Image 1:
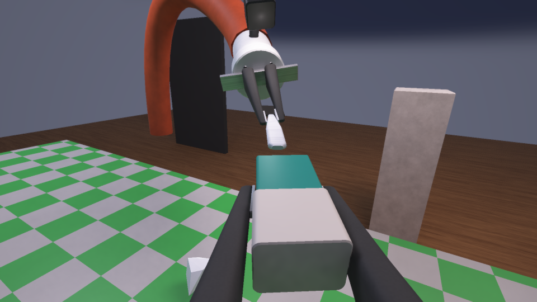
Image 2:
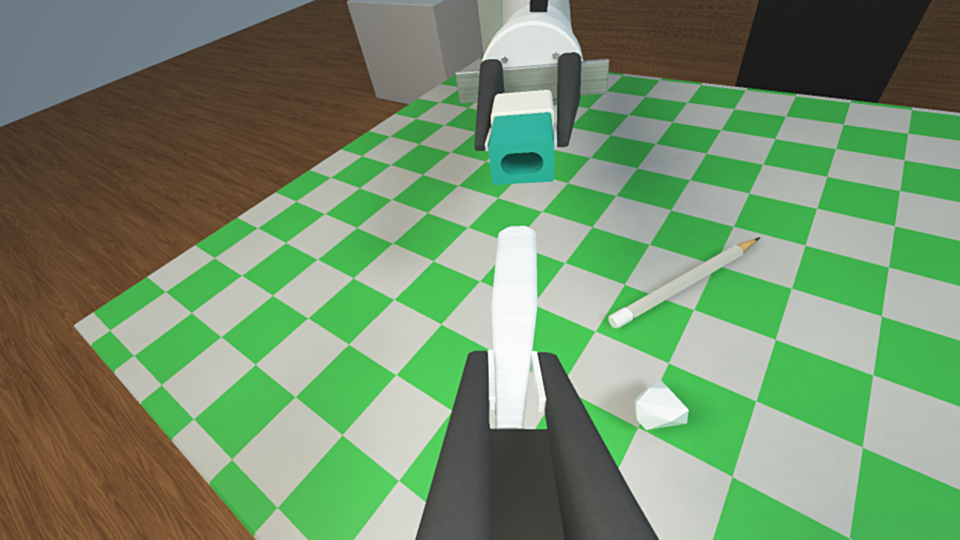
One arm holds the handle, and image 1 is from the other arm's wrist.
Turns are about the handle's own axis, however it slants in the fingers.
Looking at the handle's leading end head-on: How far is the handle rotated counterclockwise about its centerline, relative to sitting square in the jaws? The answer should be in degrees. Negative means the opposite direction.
-8.5
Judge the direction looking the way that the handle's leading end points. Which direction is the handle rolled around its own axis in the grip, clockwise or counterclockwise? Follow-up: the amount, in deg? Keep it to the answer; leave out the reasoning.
8.5° counterclockwise
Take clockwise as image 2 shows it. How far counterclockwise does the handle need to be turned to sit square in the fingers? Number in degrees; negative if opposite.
-8.5
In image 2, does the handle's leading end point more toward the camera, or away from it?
away
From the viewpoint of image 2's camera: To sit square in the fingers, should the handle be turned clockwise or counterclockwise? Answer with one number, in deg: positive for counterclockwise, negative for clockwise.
-8.5
